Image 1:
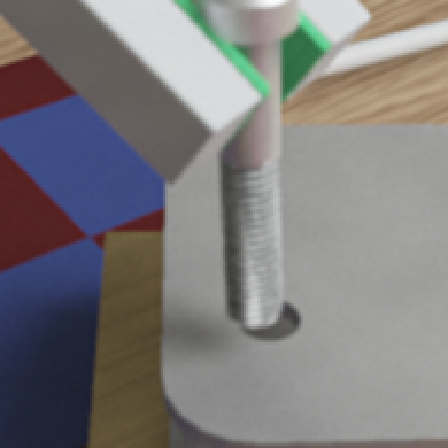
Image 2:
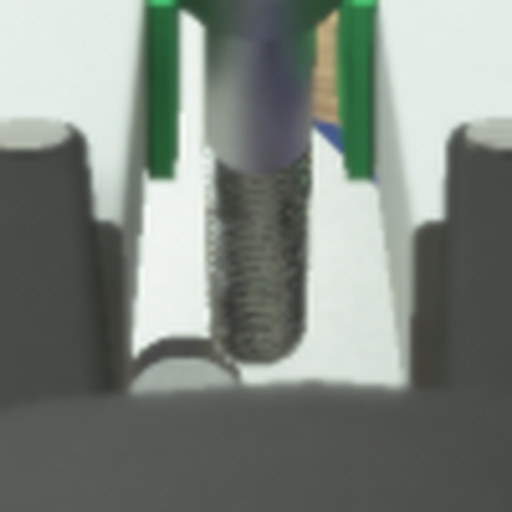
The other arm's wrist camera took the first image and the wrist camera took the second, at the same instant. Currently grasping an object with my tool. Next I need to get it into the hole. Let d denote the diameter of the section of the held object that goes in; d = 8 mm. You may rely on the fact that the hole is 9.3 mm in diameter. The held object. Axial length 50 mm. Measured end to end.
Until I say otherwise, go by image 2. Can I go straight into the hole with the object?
No. Swing the object's back end 2 degrees away from the camera, pivoting on its tip. Shift the object 5.7 mm left and 1.1 mm towards the camera. Then guide it straight in.
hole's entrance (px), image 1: (269, 319)
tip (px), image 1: (253, 310)
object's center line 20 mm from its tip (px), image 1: (250, 194)
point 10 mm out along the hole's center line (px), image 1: (270, 267)
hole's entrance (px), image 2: (183, 383)
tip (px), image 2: (256, 325)
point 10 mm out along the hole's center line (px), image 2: (181, 313)
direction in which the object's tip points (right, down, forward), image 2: [0.00, 0.61, 0.79]
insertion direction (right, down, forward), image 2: [0.00, 0.64, 0.77]
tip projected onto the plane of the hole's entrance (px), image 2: (255, 371)
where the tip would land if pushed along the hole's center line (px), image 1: (253, 344)
